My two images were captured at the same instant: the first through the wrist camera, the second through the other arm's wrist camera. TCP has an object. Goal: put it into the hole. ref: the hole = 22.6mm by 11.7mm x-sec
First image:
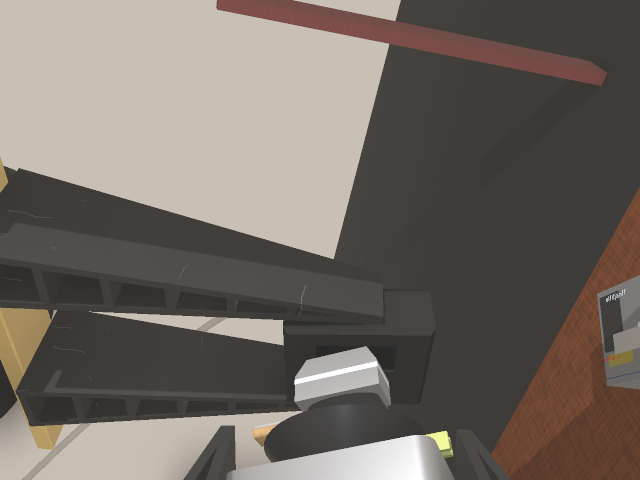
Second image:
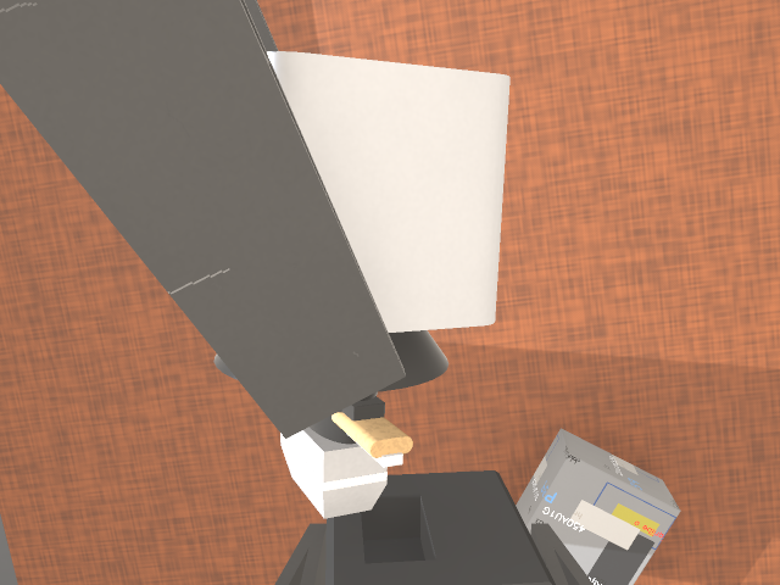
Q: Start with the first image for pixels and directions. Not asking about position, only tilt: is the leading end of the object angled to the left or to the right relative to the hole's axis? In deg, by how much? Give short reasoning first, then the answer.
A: Leading end at (341, 361)
30 mm back along its center line: (346, 474)
If it were straight, that would be at (343, 472)
The difference has a component of 3.0 px to the right
At about 4.49 px/mm, that's 3.0 / 4.49 = 0.7 mm
Its back end leans asin(0.7 / 30) = 1° that way, so its leading end points to the left
Answer: Left, 1°
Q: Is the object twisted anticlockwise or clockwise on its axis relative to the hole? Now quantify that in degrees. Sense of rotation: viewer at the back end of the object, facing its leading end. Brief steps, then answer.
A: Across its leading end, its midline runs from (312, 368) to (370, 354)
Matched to the hole, that would run from (310, 361) to (372, 361)
So it's rolled about 21° anticlockwise
Answer: Anticlockwise, 21°
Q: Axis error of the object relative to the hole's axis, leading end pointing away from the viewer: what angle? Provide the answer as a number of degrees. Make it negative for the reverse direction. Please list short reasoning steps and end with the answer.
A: Leading end at (341, 361)
30 mm back along its center line: (346, 474)
If it were straight, that would be at (343, 472)
The difference has a component of 3.1 px away from the viewer
At about 2.19 px/mm, that's 3.1 / 2.19 = 1.4 mm
Its back end leans asin(1.4 / 30) = 3° that way, so its leading end points toward the viewer
Answer: -3
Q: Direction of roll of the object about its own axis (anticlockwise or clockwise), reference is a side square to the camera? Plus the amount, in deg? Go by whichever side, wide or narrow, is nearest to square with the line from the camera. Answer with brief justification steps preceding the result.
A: Across its leading end, its midline runs from (312, 368) to (370, 354)
Square to the camera, that would run from (310, 363) to (372, 360)
So it's rolled about 17° anticlockwise
Answer: Anticlockwise, 17°
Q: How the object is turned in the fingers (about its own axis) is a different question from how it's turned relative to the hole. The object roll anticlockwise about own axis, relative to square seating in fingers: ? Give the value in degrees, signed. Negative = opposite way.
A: 21
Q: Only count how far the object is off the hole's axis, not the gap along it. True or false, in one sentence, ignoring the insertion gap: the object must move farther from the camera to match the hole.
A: True, it must move farther from the camera.
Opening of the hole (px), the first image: (355, 359)
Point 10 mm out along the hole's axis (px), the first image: (357, 389)
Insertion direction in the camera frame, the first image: [0.00, -0.66, 0.75]
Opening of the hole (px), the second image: (395, 525)
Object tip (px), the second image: (329, 492)
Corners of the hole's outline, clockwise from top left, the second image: (359, 497), (420, 494), (436, 559), (364, 563)
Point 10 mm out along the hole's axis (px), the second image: (394, 473)
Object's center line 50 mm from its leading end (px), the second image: (336, 192)
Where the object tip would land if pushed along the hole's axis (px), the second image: (331, 543)
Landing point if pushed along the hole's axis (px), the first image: (340, 333)
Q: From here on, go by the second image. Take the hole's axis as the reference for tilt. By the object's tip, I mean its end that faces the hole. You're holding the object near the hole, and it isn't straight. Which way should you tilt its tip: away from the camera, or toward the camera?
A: away
